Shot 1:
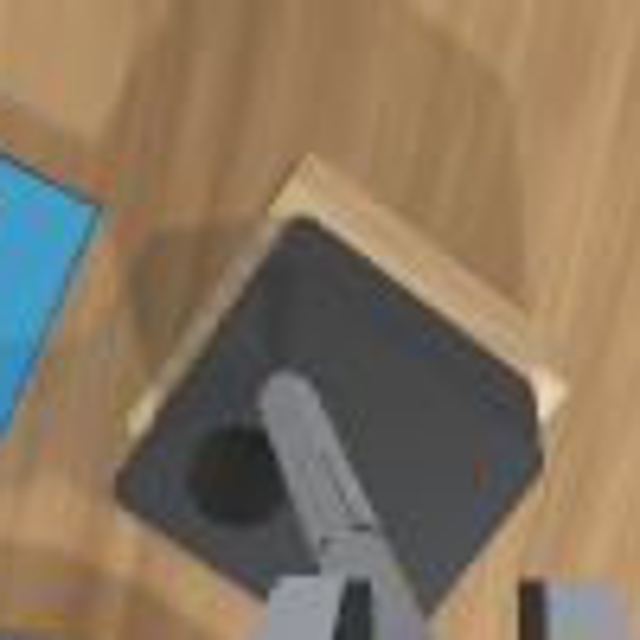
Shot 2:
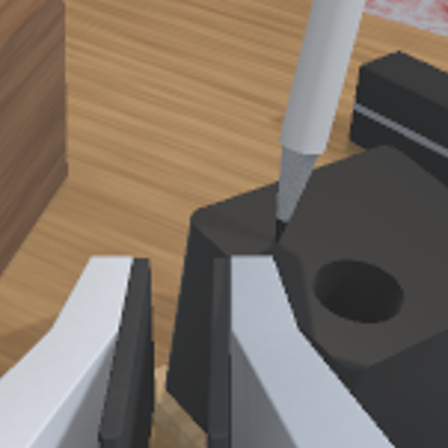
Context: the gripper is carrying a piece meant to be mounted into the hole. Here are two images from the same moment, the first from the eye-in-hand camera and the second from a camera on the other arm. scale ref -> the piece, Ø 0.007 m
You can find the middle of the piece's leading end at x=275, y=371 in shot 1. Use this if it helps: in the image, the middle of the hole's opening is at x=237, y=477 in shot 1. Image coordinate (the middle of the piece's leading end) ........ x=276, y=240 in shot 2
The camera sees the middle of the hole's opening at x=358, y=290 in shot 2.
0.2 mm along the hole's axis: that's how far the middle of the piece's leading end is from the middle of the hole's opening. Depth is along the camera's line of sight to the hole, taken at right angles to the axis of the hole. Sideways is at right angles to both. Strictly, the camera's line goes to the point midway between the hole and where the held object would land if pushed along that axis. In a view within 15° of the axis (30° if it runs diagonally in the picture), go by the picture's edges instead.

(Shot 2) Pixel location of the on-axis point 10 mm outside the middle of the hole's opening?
x=374, y=239
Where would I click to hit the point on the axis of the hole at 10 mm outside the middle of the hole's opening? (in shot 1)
x=228, y=499
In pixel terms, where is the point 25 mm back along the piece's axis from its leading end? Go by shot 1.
x=295, y=421
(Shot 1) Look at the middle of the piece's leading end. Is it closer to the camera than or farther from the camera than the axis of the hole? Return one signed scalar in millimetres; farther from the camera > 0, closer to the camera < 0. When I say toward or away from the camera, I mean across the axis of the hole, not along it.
-15
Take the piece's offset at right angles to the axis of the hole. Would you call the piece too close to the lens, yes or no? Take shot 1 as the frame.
Yes
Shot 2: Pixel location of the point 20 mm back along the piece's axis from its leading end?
x=307, y=121
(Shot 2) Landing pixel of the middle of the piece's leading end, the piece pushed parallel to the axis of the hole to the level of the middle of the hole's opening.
x=276, y=242
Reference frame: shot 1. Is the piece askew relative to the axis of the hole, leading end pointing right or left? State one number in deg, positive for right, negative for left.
-11
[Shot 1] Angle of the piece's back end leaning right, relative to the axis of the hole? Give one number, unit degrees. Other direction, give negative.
+11
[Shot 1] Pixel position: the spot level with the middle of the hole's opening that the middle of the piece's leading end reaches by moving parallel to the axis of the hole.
x=275, y=370
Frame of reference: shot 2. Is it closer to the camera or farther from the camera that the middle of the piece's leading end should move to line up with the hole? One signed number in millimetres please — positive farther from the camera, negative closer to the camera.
-7
